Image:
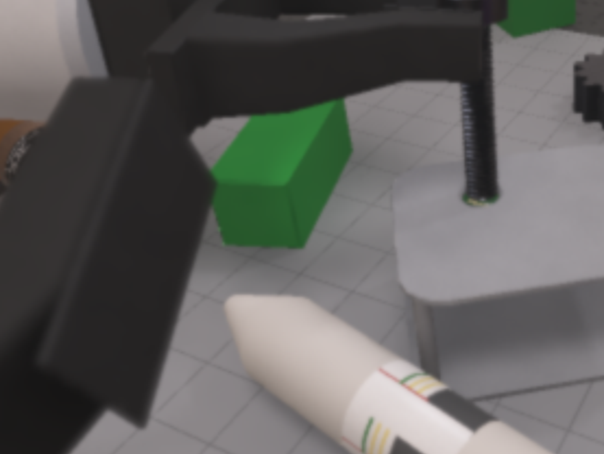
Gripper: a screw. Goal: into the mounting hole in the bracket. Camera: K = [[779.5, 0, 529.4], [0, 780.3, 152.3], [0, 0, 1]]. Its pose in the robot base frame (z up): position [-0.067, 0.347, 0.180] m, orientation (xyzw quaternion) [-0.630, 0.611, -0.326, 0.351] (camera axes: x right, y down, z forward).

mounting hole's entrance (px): (480, 193)
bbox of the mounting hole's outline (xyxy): [461, 182, 499, 204]
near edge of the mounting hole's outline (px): (481, 204)
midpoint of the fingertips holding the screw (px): (484, 27)
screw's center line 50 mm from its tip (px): (474, 31)
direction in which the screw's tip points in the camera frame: [0.02, 0.91, 0.42]

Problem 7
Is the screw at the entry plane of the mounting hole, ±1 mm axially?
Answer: yes
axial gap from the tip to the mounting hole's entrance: 0.8 mm
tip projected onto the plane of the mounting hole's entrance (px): (482, 195)

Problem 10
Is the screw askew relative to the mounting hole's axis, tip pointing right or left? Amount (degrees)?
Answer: left, 0.6 degrees

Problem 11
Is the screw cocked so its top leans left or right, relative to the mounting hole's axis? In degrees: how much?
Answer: right, 0.6 degrees

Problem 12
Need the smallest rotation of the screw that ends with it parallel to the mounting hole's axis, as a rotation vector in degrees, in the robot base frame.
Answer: [0, -8, 0]

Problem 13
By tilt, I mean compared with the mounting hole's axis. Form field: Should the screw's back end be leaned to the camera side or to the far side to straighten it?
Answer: The back end should be leaned 7.7° to the camera side.

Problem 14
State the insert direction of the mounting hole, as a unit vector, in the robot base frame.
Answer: [0.00, 0.00, -1.00]

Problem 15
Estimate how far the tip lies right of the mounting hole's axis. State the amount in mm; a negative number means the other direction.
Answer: +0.6

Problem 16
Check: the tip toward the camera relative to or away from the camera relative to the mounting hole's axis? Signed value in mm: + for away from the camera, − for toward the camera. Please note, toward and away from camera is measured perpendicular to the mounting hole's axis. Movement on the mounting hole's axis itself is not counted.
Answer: -1.3

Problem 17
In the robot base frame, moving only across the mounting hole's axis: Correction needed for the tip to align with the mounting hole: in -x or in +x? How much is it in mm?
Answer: +x, 1.2 mm
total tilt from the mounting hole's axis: 7.8 degrees
